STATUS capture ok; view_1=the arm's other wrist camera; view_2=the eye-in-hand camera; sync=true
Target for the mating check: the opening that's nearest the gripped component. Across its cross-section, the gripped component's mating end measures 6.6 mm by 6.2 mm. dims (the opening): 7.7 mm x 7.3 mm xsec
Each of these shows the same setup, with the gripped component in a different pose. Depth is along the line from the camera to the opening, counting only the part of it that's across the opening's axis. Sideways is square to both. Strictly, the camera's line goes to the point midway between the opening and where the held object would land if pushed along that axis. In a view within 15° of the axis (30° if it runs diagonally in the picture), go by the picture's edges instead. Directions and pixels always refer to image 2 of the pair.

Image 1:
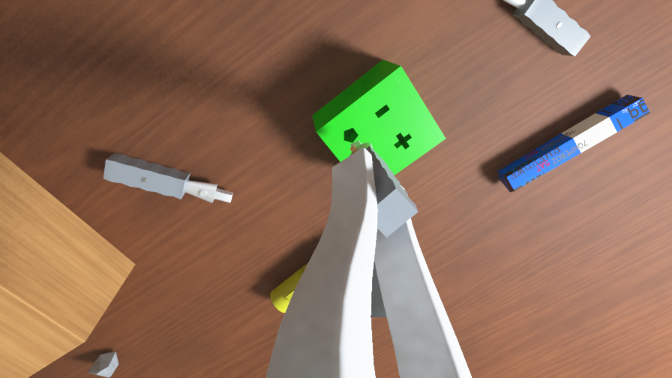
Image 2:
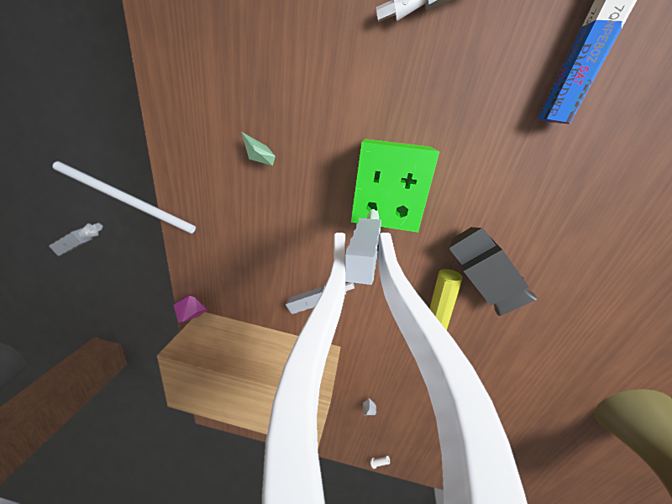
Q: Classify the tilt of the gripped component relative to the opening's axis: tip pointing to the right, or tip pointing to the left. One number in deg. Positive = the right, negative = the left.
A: 3

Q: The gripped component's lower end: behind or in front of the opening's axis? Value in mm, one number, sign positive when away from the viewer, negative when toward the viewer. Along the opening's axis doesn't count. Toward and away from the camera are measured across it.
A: 0

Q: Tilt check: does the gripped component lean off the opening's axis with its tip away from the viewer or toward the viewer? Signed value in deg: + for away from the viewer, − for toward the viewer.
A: 0
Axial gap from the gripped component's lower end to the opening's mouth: 14 mm

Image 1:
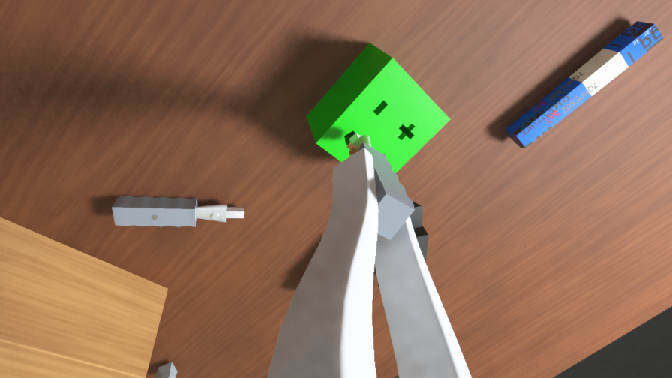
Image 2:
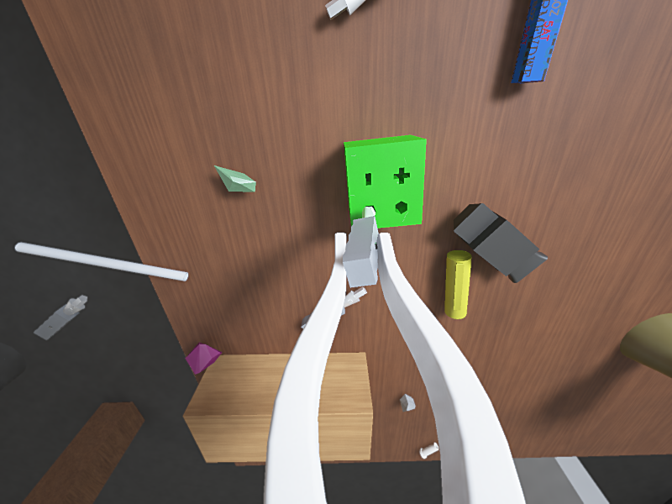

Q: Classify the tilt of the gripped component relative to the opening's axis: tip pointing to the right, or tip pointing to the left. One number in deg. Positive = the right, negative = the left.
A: 9

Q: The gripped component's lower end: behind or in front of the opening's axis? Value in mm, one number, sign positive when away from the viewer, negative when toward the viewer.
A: -2
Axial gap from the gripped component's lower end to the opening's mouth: 6 mm
